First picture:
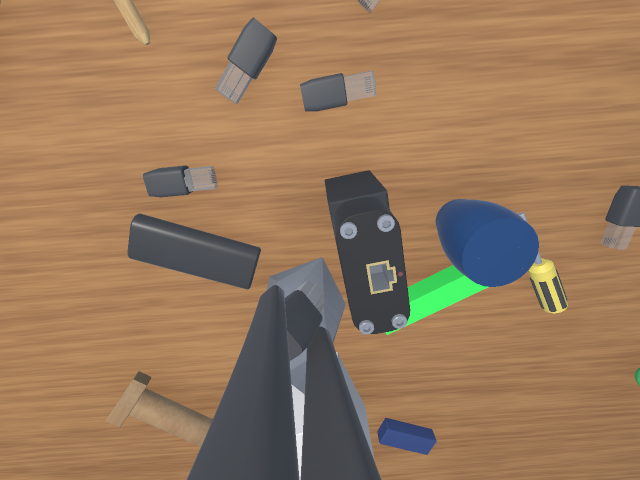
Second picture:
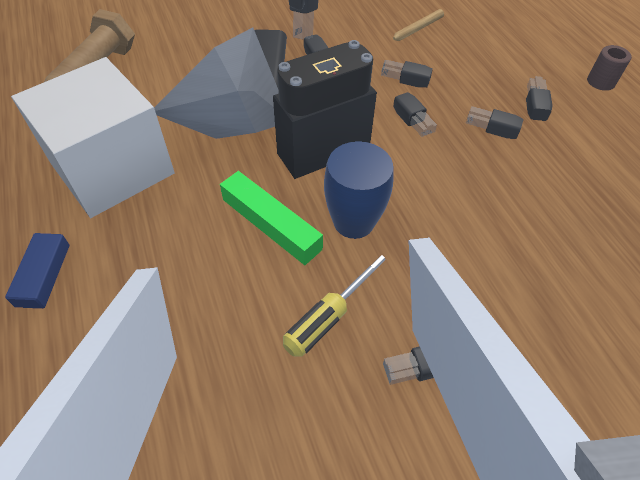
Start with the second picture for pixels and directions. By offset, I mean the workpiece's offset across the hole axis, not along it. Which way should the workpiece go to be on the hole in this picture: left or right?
right
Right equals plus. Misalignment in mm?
-14.3 mm
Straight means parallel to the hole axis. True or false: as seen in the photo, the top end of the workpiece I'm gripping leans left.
False
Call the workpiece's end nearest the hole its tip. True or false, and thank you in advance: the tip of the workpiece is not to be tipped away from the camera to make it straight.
False
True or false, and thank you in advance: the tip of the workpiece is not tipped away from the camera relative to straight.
True
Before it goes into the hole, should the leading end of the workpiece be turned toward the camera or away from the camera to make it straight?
away
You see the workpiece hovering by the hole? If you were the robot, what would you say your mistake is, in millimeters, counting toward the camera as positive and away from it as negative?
-24.8 mm
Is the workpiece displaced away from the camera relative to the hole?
Yes
